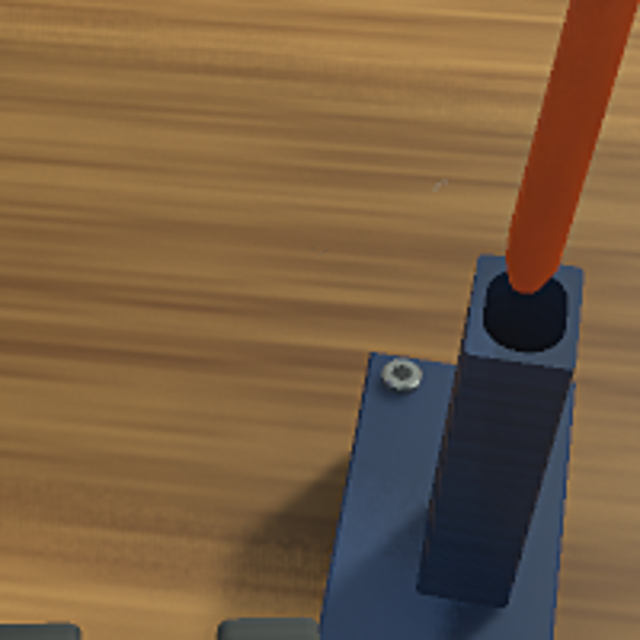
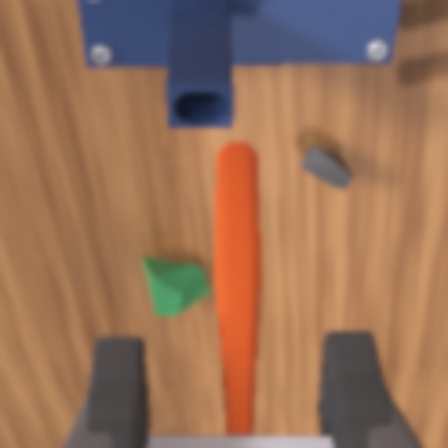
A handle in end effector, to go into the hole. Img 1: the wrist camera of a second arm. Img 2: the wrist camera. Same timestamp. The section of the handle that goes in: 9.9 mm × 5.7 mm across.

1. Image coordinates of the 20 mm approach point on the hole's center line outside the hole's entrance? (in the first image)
(556, 183)

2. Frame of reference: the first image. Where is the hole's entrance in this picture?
(525, 309)

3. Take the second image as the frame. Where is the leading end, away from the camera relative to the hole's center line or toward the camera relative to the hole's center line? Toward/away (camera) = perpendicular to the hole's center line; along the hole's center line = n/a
Away

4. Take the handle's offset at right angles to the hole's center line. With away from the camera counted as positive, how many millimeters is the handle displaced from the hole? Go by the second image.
1.7 mm

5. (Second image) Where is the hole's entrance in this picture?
(200, 107)

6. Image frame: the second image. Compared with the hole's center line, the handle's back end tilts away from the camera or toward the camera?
Toward

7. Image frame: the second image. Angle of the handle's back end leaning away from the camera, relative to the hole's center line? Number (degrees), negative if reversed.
-2

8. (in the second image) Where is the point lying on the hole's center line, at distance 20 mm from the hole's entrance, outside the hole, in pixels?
(200, 156)

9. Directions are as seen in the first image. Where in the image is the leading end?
(526, 274)

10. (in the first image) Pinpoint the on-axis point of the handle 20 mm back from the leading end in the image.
(567, 130)

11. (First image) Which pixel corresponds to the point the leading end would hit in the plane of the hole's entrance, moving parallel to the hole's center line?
(505, 362)

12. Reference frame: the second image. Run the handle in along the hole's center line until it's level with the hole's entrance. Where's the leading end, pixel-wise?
(235, 112)

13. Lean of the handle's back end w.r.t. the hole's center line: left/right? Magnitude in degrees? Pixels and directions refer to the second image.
Left, 1 degree

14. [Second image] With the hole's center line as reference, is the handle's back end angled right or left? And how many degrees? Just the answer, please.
Left, 1 degree

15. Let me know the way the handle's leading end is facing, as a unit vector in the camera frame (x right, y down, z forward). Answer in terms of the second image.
[0.02, -0.67, 0.74]

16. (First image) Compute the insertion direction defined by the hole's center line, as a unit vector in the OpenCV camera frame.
[0.04, 0.61, 0.79]

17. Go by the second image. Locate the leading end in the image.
(237, 146)

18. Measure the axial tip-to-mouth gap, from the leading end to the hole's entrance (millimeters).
14.4 mm

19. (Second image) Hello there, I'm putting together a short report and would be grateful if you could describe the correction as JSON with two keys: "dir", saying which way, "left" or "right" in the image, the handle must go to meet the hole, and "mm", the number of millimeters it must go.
{"dir": "left", "mm": 8.8}

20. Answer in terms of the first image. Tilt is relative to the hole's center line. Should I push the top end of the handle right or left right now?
Left
